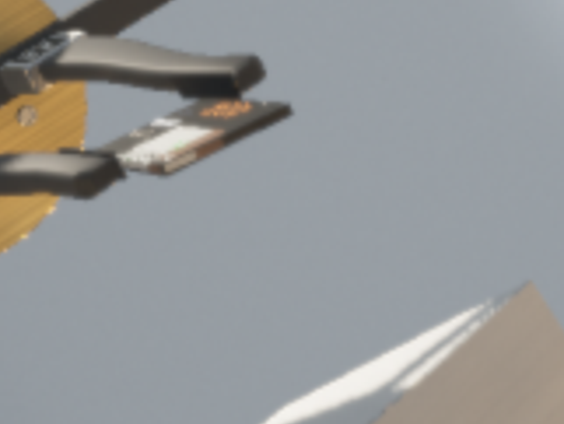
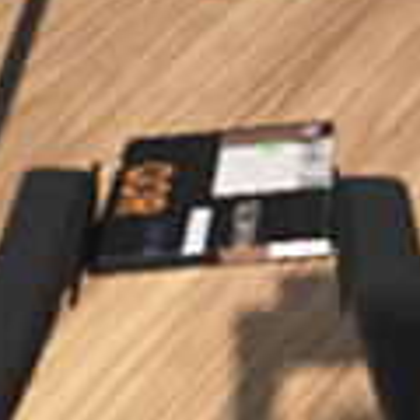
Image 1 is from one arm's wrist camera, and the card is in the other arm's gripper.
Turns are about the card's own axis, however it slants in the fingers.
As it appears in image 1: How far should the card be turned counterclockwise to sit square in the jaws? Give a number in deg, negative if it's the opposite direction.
8

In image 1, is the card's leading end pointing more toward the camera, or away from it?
Toward

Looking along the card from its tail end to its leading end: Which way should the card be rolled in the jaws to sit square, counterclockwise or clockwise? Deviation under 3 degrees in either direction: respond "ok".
Clockwise
